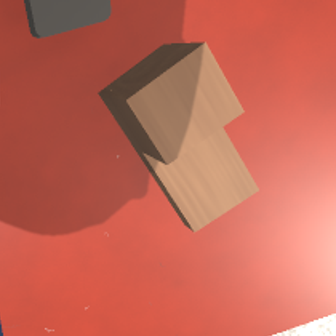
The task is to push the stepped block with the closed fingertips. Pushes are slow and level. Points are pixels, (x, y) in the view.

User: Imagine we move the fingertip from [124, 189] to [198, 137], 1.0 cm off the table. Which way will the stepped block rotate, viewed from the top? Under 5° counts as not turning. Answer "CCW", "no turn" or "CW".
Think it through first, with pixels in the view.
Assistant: In the view, it goes mostly right.
The center of mass is at [175, 124]. Projected to the push's height, it's at [169, 122].
The push's line passes below the center of mass.
Pushing right, below the center of mass, turns it counterclockwise.
Answer: CCW
